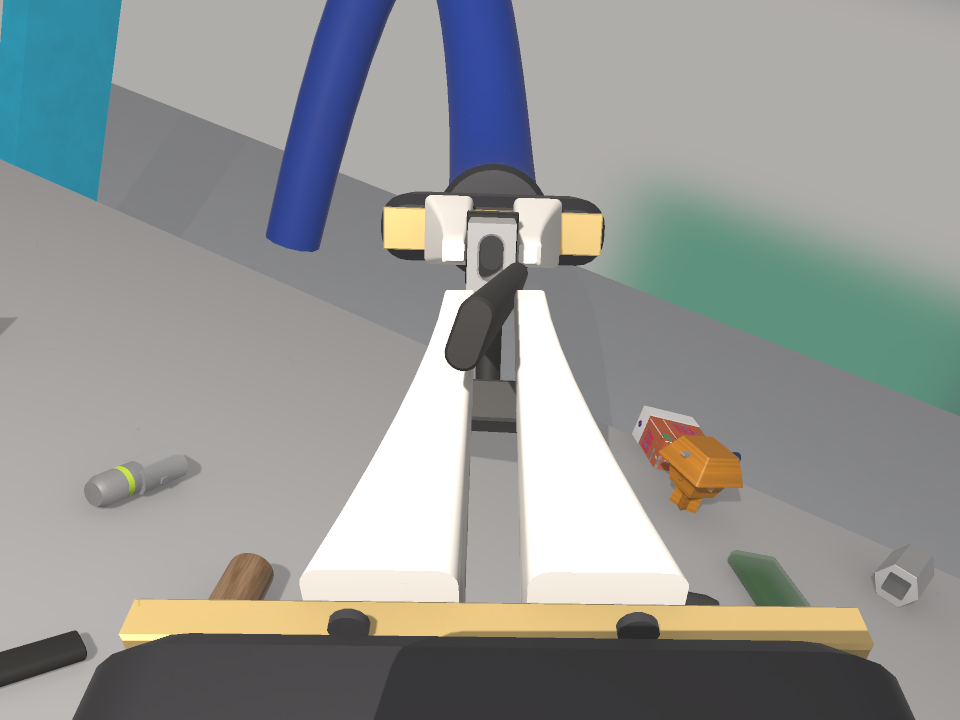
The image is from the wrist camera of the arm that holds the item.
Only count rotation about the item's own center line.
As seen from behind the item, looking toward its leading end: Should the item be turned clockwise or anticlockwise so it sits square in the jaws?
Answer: Anticlockwise
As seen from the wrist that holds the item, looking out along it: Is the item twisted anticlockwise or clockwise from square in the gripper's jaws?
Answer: Clockwise
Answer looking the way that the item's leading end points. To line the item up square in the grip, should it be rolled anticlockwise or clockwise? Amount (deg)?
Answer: Anticlockwise, 20°
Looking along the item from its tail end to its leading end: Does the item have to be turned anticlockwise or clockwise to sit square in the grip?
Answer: Anticlockwise
